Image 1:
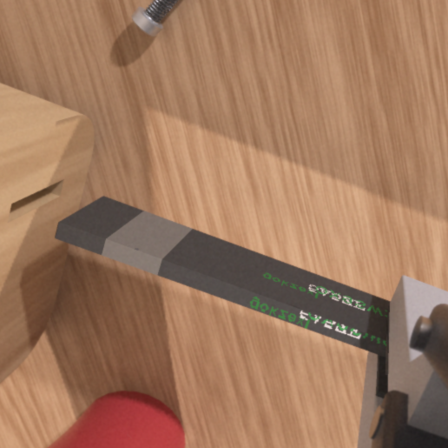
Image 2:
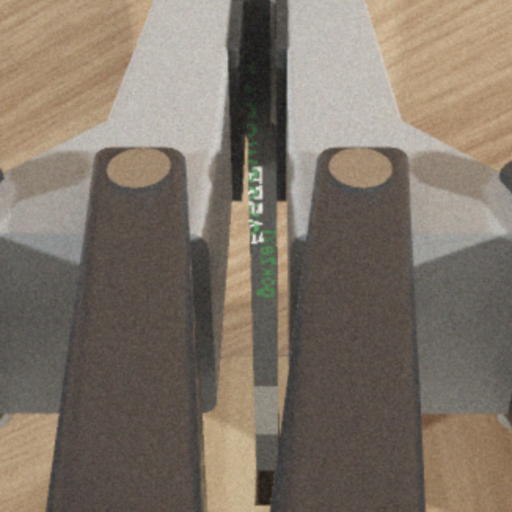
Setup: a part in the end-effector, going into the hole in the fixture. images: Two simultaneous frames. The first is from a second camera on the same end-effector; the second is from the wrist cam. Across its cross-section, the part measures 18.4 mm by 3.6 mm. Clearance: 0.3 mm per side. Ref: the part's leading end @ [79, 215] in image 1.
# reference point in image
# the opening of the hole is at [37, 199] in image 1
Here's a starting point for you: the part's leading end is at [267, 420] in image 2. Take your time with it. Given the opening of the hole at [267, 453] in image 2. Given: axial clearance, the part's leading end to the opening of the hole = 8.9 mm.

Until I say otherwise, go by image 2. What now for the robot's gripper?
It's lined up and straight, so guide it straight in.
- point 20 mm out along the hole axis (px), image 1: [132, 234]
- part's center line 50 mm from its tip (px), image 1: [309, 298]
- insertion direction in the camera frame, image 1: [-0.93, -0.36, -0.07]
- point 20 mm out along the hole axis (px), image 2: [266, 377]
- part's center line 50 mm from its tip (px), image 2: [264, 192]
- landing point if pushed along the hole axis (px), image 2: [268, 452]
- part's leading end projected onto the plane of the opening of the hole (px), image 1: [37, 199]

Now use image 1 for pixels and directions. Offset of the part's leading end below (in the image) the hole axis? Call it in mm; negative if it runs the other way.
0.0
